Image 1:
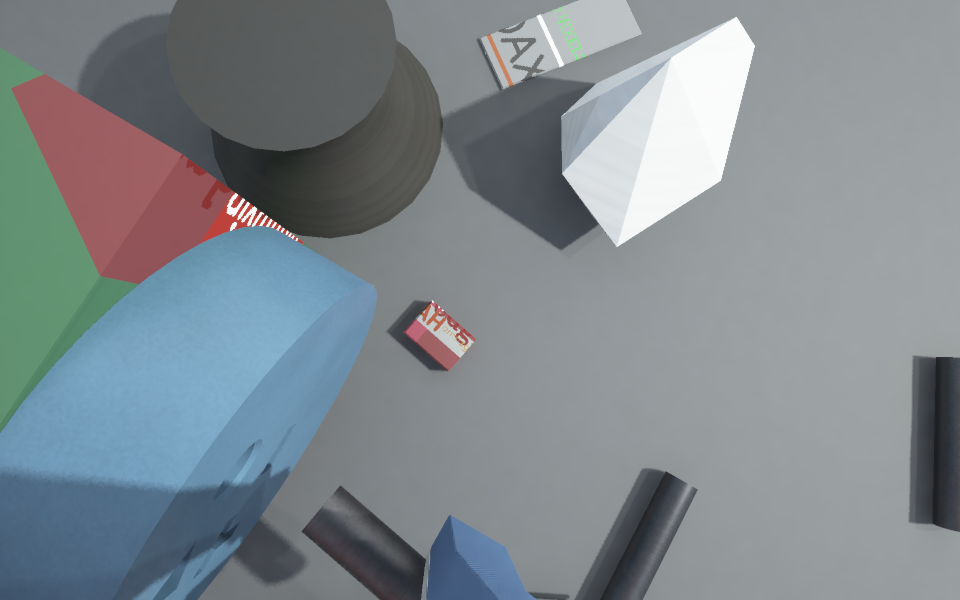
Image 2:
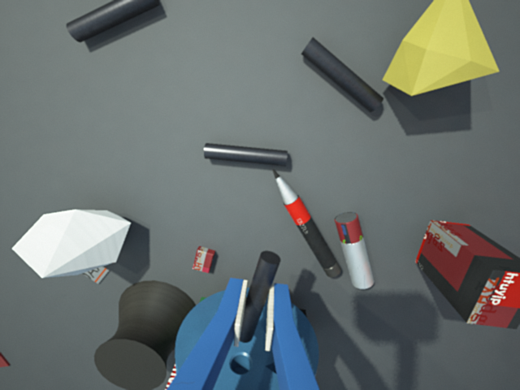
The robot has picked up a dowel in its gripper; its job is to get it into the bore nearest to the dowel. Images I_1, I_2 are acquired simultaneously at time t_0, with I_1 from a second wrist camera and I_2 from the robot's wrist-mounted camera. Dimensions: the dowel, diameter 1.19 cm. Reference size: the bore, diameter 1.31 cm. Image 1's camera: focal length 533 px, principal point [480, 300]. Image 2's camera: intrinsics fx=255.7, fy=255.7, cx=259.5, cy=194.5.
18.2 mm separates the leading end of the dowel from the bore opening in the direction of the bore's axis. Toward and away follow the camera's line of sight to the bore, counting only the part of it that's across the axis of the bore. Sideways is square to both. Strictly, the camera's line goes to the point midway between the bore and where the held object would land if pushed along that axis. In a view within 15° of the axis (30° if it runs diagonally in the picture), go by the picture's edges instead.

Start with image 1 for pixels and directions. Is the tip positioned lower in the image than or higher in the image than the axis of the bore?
Higher
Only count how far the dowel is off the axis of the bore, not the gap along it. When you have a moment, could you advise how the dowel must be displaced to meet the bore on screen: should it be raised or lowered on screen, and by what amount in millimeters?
Lowered, 2.1 mm
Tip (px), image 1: [321, 507]
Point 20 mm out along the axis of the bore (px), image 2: [243, 340]
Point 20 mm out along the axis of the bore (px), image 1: [321, 521]
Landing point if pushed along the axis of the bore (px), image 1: [249, 465]
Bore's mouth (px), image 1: [238, 472]
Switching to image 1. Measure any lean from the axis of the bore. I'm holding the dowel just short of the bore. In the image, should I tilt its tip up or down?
Down
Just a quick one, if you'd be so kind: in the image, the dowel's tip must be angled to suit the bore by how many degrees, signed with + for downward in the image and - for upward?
+10°
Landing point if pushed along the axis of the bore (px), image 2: [242, 354]
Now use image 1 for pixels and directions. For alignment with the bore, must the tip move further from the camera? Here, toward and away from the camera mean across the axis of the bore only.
No
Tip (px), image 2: [244, 334]
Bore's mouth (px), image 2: [241, 363]
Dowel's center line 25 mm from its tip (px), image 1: [408, 583]
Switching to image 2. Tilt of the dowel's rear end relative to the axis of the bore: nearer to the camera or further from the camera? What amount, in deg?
Nearer, 1°
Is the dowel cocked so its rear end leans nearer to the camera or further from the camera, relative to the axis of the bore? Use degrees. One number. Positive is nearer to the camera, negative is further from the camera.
1
